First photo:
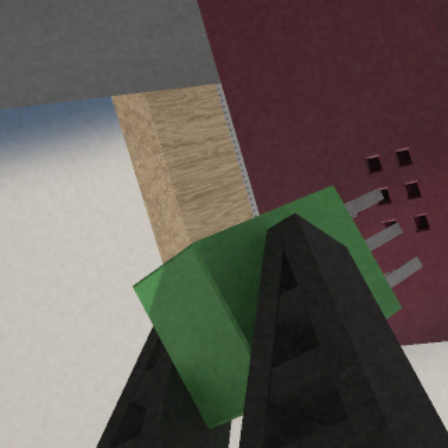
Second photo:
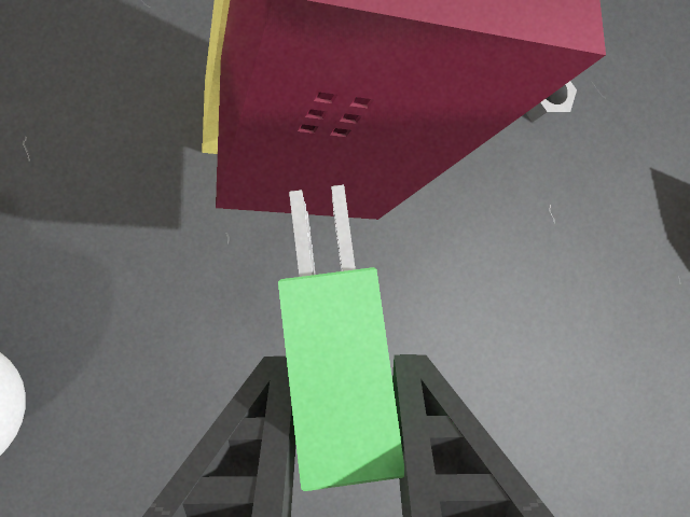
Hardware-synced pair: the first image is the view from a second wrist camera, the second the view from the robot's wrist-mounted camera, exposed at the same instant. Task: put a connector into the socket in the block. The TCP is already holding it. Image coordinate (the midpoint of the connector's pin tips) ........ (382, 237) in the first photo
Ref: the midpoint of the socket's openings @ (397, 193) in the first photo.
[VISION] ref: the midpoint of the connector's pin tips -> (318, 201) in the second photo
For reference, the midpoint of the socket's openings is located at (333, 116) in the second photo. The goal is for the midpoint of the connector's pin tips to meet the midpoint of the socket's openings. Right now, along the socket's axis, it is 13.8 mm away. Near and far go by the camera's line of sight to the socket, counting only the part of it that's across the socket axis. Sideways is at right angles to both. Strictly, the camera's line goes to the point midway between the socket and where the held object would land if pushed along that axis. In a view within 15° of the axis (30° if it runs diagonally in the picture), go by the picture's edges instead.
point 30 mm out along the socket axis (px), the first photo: (292, 249)
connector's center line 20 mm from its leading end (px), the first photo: (288, 290)
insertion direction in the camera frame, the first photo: [0.44, -0.21, 0.87]
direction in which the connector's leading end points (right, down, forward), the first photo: [0.53, -0.24, 0.81]
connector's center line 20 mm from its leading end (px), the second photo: (338, 355)
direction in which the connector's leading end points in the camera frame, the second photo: [-0.13, -0.98, 0.16]
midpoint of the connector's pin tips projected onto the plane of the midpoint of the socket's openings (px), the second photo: (318, 102)
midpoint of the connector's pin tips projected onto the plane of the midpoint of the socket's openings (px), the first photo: (421, 212)
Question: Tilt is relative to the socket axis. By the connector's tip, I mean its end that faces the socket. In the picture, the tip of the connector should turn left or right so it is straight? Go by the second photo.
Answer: right
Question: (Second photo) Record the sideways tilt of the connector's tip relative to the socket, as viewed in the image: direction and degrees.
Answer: Left, 6.9°
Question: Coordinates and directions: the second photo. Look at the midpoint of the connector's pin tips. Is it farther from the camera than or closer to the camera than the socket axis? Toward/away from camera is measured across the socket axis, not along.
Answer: closer
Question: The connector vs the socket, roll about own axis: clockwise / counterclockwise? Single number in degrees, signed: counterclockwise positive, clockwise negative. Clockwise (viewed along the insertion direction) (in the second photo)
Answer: 17.0
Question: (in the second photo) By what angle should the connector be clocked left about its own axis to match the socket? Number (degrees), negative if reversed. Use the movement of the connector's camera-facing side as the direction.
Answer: -17.0
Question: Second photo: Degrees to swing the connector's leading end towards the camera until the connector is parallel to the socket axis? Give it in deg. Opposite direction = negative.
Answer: -1.3
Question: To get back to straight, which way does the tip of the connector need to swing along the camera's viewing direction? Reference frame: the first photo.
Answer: Away from the camera
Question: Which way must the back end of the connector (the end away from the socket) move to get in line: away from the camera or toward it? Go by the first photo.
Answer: Toward it
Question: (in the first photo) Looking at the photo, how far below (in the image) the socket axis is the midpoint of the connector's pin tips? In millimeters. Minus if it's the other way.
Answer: 4.3
